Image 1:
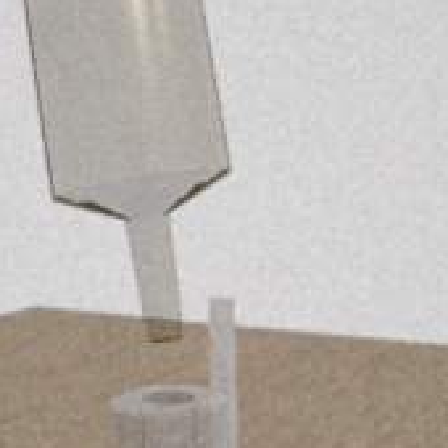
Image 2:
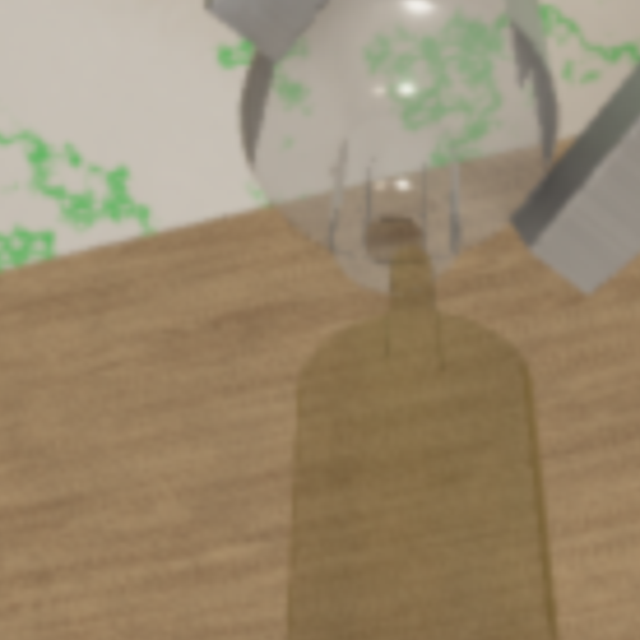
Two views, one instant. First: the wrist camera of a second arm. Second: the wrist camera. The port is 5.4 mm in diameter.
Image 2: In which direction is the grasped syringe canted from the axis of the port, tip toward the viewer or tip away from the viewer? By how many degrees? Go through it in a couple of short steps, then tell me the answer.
If it were straight, the grasped syringe would be seen about 33° from end-on
It's seen about 42° from end-on
Its tail end leans 42 - 33 = 9° away from the viewer, so its tip points toward the viewer
Answer: 9° toward
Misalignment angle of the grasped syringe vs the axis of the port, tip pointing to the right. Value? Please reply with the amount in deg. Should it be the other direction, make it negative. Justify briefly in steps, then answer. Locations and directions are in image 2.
Tip at [411, 262]
30 mm back along its center line: [420, 561]
If it were straight, that would be at [407, 515]
The difference has a component of 14.2 px to the right
At about 15.17 px/mm, that's 14.2 / 15.17 = 0.9 mm
Its tail end leans asin(0.9 / 30) = 2° that way, so its tip points to the left
Answer: -2
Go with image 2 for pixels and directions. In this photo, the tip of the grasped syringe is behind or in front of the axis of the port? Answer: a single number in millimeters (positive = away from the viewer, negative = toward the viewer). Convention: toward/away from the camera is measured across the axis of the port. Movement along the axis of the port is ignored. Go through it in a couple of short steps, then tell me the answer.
Image 2: tip at [411, 262], port at [394, 241]
Image 1: tip at [166, 339], port at [167, 397]
Let g be the gap along the axis, d the offset away from image 2's camera, and s the offset to the right in image 2
s ≈ 1.5 mm
In image 2 it looks 1.7 mm out along the axis: 0.53 g + 0.85 d - 0.01 s = 1.7
In image 1 it looks 5.6 mm out along the axis: 0.96 g + 0.21 d - 0.17 s = 5.6
Solving: g = 6.6 mm, d = -2.1 mm
Answer: -2.1
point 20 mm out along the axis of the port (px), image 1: [159, 197]
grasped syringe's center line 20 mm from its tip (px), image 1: [133, 134]
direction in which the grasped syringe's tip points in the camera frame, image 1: [0.16, 0.99, 0.03]
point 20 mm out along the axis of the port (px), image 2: [389, 383]
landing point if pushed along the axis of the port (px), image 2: [412, 221]
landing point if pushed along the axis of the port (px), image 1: [169, 404]
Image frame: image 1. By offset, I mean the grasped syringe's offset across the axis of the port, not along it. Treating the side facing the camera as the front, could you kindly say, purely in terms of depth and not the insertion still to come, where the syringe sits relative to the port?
In front of it
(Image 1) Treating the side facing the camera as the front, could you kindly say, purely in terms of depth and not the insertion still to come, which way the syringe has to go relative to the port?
Toward the back
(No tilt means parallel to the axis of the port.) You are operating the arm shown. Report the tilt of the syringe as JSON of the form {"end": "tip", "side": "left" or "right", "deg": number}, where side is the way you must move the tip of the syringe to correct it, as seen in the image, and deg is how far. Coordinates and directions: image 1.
{"end": "tip", "side": "left", "deg": 7}
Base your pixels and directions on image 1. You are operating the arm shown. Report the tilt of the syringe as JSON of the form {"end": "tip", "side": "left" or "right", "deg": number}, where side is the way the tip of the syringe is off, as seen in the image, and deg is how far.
{"end": "tip", "side": "right", "deg": 7}
